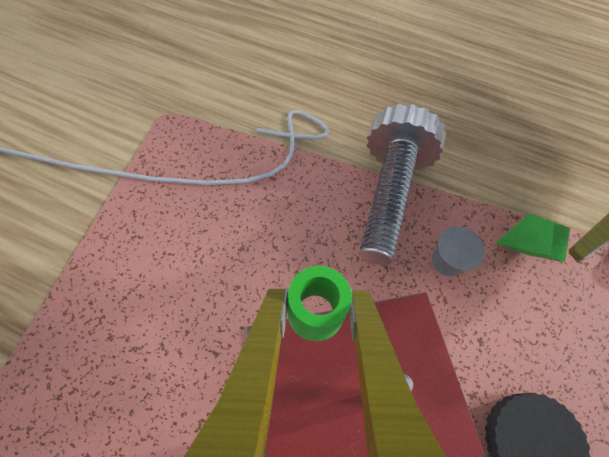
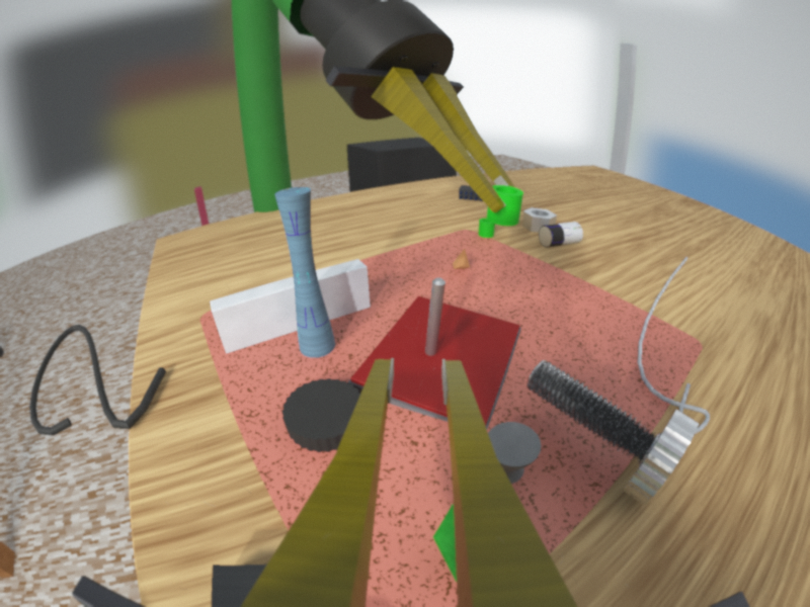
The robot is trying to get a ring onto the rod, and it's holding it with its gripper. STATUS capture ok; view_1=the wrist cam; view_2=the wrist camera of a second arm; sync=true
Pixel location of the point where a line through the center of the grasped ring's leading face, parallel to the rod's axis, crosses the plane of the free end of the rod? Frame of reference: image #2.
[494, 267]

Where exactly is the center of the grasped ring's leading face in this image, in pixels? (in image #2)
[502, 219]

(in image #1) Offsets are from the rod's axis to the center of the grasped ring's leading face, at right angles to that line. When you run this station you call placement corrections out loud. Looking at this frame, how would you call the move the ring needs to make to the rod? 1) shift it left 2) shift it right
2

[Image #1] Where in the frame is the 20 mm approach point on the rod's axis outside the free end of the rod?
[417, 375]

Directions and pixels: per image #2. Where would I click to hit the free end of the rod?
[439, 279]

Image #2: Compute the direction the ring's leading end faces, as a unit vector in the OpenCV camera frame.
[-0.02, 0.82, 0.58]

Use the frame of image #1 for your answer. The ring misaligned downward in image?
No

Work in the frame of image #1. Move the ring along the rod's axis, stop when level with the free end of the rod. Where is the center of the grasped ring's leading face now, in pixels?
[312, 335]

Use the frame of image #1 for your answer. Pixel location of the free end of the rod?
[404, 383]

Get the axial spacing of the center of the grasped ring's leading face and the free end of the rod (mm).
32.3 mm

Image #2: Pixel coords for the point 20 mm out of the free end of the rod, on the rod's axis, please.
[442, 247]

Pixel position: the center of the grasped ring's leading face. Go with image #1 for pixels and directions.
[315, 312]

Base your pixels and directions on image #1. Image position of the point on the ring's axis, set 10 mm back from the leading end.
[317, 303]

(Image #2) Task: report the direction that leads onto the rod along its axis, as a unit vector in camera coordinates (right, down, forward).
[-0.05, 0.83, 0.55]

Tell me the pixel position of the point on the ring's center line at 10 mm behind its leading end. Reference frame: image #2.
[504, 204]
